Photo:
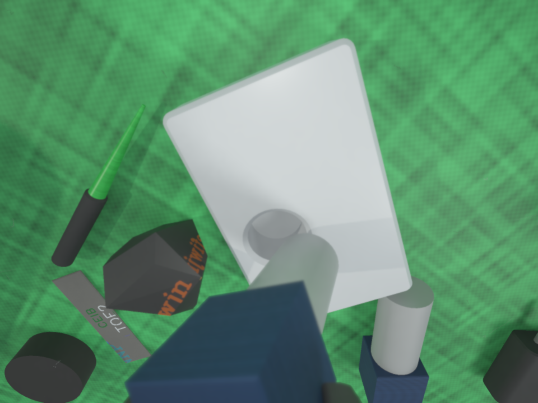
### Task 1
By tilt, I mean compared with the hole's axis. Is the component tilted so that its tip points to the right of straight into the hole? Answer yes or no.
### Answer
yes
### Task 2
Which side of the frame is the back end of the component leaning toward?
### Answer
Left
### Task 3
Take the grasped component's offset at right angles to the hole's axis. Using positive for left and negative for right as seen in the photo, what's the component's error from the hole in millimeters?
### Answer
-10.6 mm
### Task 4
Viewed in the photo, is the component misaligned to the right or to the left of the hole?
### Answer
Right
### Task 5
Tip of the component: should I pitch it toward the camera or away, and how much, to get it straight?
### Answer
Toward, 14.6°
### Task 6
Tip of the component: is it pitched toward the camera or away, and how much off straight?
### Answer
Away, 14.6°
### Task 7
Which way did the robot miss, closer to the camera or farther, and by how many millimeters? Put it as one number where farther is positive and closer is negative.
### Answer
+5.7 mm
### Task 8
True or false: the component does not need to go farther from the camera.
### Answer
True
